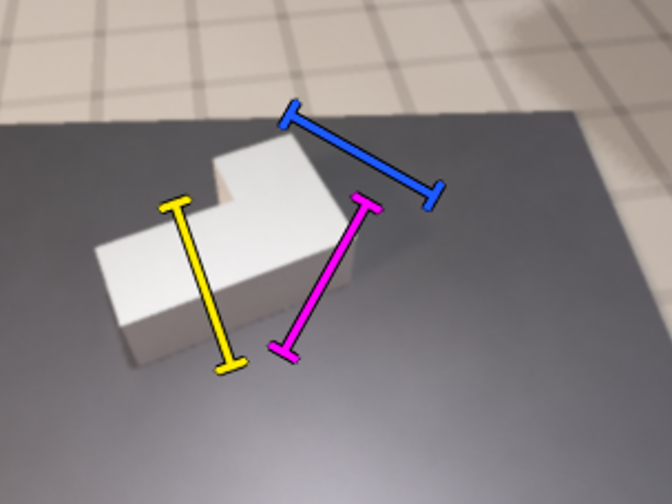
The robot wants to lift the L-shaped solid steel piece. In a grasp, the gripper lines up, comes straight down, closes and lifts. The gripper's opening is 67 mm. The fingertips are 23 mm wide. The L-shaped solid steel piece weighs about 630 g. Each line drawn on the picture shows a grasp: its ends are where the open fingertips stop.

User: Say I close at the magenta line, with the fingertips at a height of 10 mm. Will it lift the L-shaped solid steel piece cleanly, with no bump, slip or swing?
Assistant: No
